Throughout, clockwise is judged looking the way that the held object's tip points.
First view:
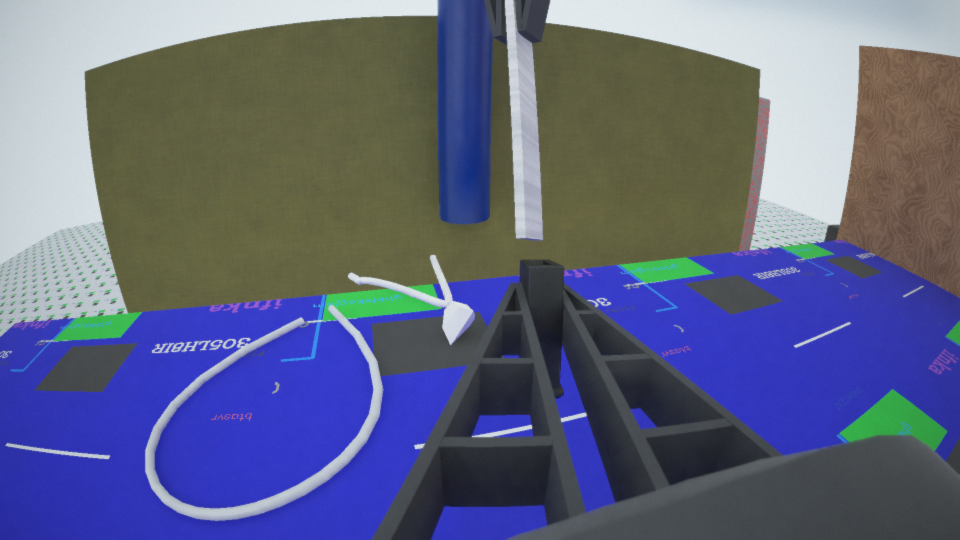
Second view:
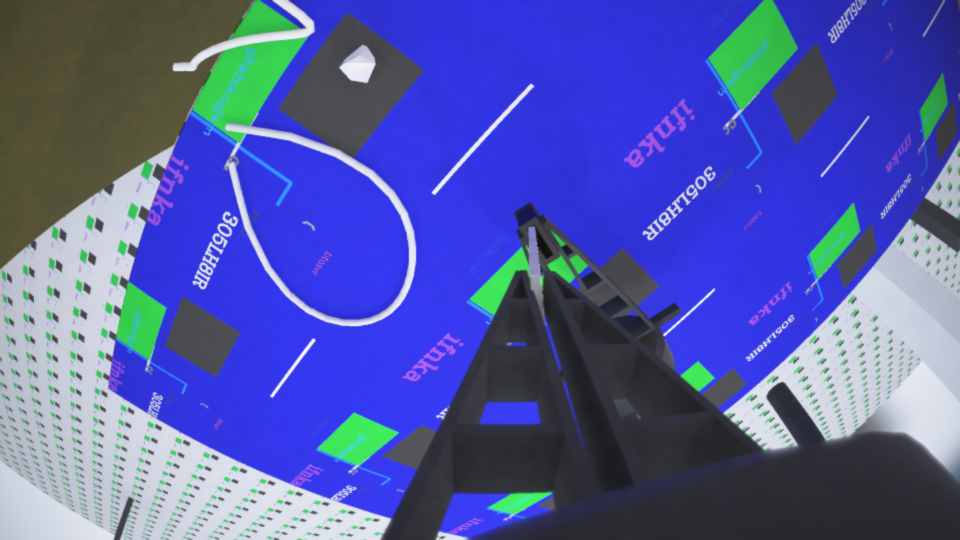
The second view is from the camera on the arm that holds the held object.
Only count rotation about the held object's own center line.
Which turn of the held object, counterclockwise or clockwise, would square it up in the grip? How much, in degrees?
clockwise, 9°

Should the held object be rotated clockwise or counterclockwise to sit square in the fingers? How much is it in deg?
clockwise, 9°
